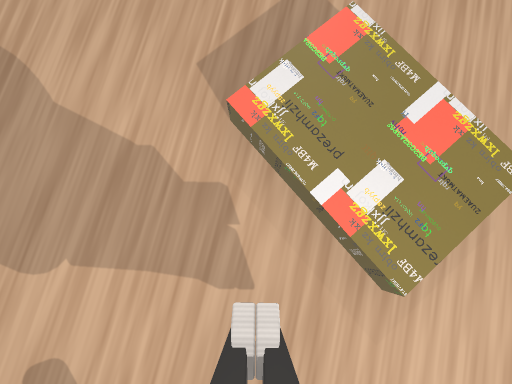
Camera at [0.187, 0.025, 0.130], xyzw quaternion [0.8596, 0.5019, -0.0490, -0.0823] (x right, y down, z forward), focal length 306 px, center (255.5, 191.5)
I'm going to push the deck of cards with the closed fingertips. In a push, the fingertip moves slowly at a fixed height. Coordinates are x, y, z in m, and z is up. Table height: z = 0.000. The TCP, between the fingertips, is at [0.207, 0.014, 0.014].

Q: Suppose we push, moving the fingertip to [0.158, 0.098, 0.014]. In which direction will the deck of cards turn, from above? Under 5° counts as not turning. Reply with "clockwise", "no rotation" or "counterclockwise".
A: clockwise

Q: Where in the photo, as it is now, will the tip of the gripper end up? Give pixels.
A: [376, 98]

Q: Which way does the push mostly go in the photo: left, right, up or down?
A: up

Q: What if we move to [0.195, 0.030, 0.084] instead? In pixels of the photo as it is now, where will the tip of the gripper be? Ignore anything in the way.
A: [314, 279]

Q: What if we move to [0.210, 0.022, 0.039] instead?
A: [288, 327]
